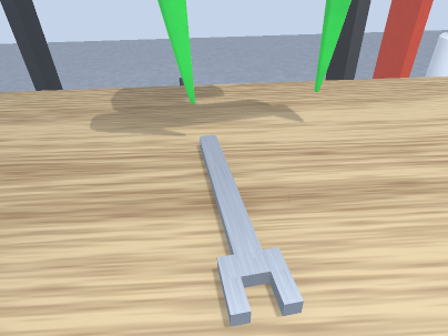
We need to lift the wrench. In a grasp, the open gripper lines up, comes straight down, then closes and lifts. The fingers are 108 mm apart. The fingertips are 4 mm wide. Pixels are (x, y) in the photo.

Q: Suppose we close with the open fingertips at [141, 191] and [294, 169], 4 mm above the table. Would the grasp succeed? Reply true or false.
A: true
